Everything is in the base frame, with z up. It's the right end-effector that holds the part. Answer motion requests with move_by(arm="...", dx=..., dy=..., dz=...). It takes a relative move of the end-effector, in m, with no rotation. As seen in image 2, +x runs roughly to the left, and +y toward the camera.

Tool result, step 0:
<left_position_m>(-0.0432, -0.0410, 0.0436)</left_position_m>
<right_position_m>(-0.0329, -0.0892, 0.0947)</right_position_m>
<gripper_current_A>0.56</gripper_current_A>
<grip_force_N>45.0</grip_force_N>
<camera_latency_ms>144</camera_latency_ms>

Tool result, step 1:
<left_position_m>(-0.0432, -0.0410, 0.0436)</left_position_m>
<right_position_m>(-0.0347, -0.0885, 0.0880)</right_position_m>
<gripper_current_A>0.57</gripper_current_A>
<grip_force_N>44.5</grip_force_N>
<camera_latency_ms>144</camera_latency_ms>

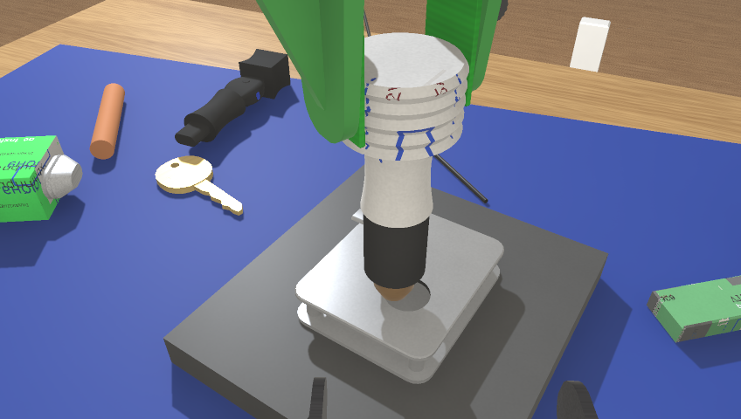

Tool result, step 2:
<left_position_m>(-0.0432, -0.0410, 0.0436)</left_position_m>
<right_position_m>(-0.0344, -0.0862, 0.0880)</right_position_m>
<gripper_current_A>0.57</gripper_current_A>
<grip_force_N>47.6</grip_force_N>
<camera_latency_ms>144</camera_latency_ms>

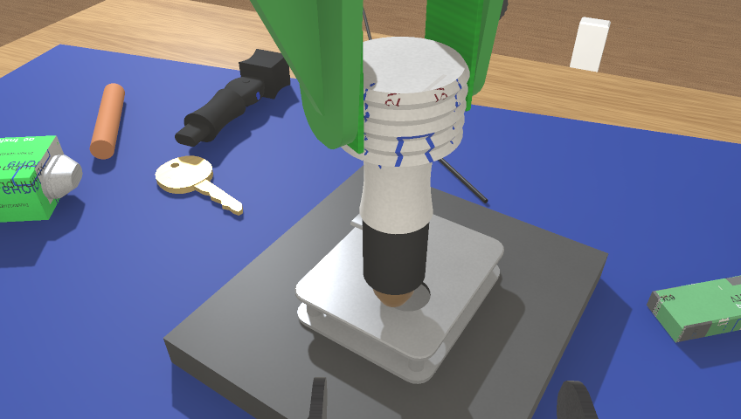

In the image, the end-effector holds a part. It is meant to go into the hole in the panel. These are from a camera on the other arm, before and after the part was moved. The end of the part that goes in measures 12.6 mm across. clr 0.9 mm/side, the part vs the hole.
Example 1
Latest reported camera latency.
144 ms
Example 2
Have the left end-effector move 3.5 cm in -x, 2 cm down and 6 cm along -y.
move_by(arm="left", dx=-0.0350, dy=-0.0600, dz=-0.0200)
